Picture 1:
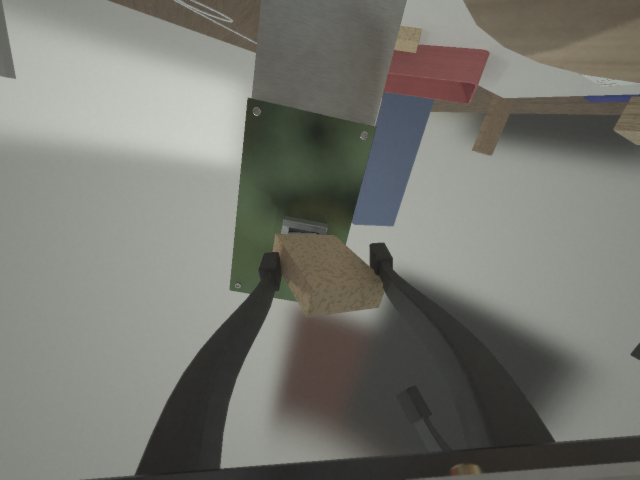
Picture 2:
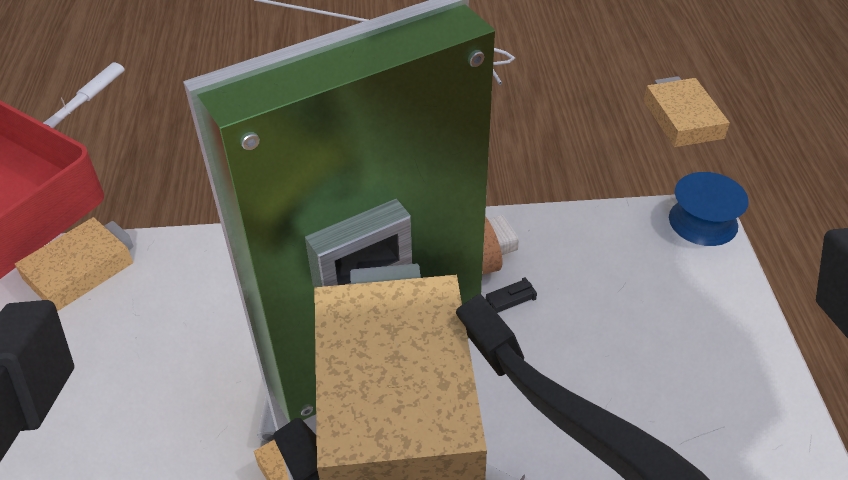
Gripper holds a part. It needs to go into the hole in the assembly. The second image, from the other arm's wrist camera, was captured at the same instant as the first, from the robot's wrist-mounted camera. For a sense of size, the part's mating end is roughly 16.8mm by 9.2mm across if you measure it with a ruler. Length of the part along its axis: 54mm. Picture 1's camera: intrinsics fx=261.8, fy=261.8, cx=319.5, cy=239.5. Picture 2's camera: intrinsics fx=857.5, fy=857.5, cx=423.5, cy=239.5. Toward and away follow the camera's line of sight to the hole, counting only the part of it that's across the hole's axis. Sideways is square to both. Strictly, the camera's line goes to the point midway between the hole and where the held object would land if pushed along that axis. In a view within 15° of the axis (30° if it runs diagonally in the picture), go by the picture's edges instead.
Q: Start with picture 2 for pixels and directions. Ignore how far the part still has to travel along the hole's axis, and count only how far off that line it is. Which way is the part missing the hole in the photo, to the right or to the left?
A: It's missing it to the right.
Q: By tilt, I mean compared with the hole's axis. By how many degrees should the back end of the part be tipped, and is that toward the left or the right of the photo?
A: 23°, toward the right.
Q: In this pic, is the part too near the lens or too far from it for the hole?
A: Too far
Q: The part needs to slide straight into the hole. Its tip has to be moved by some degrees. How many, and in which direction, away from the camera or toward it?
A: 10 degrees, toward the camera.
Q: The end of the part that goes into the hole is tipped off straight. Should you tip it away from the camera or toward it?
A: toward
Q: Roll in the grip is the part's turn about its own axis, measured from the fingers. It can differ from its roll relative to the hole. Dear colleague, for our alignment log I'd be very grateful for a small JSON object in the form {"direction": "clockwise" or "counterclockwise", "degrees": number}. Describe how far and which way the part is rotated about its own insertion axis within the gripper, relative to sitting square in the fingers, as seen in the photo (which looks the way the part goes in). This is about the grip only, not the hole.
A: {"direction": "clockwise", "degrees": 18}
